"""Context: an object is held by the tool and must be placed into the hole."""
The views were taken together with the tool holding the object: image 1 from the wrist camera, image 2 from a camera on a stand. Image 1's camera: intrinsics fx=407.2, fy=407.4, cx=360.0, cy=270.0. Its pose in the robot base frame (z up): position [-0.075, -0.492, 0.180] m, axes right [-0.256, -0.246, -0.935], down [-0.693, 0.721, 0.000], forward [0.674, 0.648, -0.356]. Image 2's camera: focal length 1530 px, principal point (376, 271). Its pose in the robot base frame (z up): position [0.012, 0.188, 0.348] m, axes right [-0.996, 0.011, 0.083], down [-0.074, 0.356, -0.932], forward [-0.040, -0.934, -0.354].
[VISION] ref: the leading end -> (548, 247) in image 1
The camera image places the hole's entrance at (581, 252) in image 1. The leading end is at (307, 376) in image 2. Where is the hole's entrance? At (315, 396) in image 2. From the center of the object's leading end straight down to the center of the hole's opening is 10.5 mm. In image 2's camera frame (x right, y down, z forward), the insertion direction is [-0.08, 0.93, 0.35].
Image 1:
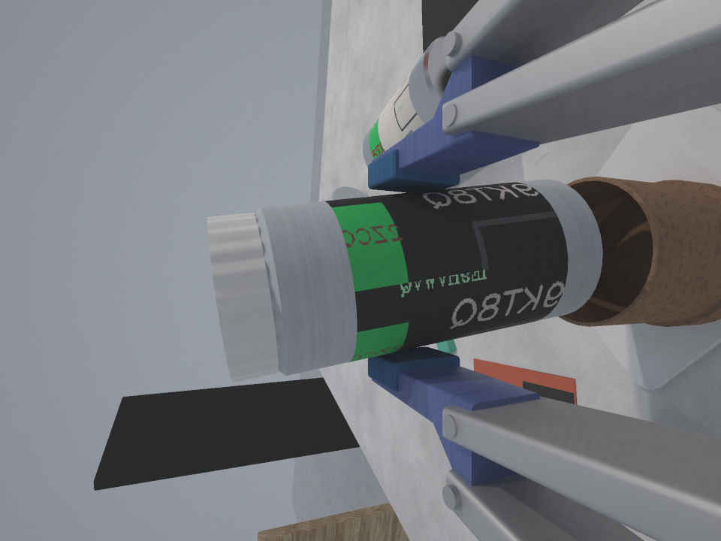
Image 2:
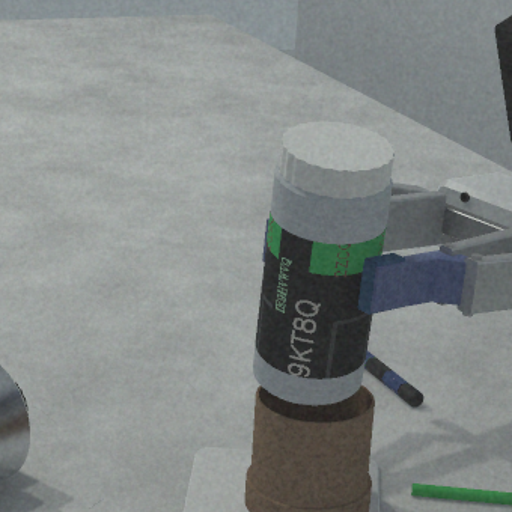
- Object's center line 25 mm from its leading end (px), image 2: (313, 327)
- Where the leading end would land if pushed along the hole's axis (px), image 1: (570, 248)
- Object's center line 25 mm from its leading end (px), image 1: (488, 257)
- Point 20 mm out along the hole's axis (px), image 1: (537, 251)
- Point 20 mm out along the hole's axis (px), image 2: (318, 355)
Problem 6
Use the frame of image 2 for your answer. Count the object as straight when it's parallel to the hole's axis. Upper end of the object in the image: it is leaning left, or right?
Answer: right
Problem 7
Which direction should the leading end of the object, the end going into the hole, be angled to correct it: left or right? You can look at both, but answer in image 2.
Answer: right
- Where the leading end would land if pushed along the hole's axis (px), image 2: (305, 397)
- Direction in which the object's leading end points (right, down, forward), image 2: [-0.13, 0.86, 0.49]
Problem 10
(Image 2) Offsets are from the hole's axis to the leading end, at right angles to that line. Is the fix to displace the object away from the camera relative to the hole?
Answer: Yes
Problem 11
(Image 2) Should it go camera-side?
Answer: No.
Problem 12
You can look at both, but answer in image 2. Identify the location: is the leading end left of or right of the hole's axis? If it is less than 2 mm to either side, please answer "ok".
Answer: Left
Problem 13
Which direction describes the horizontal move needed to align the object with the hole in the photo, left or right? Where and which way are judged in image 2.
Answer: Right
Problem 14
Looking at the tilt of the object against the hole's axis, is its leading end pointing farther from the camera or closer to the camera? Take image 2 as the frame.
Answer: Farther
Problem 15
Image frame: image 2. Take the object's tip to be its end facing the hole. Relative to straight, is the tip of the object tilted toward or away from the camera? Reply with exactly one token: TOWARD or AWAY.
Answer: AWAY
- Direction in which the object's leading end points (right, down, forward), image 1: [0.95, -0.15, 0.28]
